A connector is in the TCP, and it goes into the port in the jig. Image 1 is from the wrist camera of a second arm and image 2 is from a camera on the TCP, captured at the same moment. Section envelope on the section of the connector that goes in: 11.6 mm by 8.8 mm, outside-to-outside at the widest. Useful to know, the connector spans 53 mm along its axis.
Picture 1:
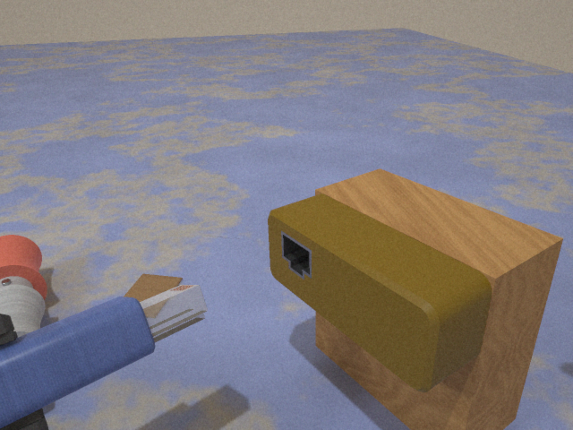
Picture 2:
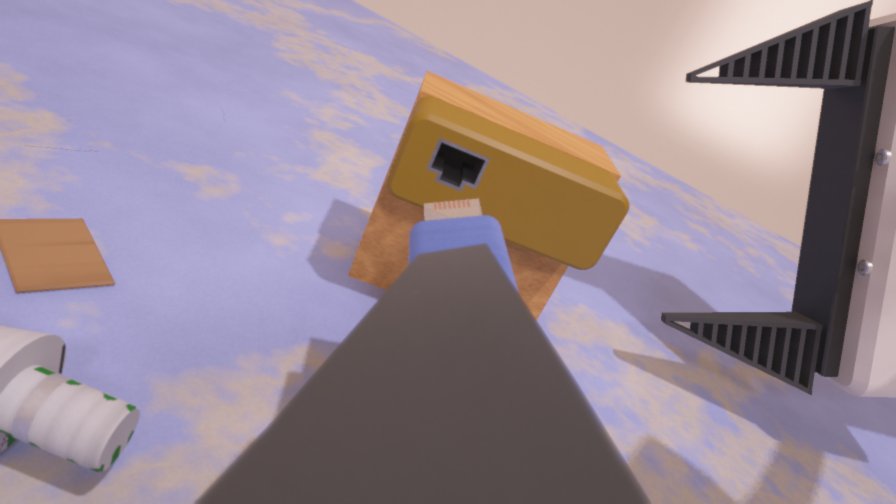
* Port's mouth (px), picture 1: [296, 254]
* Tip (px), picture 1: [194, 296]
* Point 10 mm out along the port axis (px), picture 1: [266, 266]
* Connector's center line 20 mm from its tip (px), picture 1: [116, 331]
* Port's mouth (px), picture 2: [458, 163]
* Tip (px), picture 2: [452, 214]
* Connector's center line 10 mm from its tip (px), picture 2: [454, 235]
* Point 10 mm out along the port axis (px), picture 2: [457, 177]
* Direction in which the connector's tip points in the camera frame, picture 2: [-0.04, -0.47, 0.88]
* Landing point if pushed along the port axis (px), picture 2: [455, 166]
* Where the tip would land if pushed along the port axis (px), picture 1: [295, 256]
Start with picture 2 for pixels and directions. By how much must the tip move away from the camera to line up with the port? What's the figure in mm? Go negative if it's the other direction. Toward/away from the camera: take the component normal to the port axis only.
-0.7
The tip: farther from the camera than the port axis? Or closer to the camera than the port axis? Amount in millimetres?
0.7 mm farther
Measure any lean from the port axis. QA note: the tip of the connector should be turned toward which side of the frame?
Right
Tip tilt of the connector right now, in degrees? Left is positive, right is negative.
+4°
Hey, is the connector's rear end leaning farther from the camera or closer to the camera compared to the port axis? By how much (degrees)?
1 degree farther
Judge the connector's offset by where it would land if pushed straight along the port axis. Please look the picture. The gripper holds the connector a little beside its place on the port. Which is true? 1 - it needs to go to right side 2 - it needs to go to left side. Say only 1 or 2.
1
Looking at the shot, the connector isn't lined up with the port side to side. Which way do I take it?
Right
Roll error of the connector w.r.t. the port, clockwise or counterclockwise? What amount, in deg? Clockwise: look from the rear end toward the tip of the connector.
27 degrees counterclockwise
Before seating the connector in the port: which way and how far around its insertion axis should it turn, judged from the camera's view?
clockwise 27°
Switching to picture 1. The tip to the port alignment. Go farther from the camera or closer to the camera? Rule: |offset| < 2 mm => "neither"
neither
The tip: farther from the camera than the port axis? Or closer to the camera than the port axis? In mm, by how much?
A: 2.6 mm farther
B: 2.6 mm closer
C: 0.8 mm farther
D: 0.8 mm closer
C
